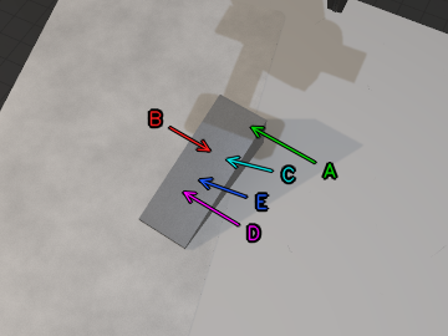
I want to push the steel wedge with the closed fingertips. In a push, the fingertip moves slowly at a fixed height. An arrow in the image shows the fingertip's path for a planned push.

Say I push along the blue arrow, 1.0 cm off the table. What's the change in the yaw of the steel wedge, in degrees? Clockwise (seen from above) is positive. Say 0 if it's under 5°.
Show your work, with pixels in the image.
The push goes from (246, 196) to (200, 180).
In the image, it goes mostly left.
The center of mass is at (214, 158).
The push's line passes below the center of mass.
Pushing left, below the center of mass, turns it clockwise.
Answer: 28
